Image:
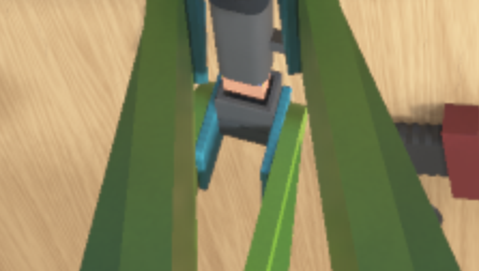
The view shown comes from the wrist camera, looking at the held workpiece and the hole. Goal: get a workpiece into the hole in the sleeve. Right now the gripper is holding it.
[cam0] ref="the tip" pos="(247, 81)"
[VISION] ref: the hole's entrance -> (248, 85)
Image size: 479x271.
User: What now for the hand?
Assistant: It's lined up and straight, so slide it straight in.
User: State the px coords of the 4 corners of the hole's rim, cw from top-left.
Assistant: (231, 65), (274, 75), (266, 106), (222, 95)
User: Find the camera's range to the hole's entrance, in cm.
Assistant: 20.9 cm
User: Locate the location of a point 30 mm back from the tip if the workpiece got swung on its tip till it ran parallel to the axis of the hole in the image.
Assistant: (242, 21)
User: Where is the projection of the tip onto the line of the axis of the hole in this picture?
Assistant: (248, 79)
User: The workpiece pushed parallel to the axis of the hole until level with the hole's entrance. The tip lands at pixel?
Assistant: (248, 87)
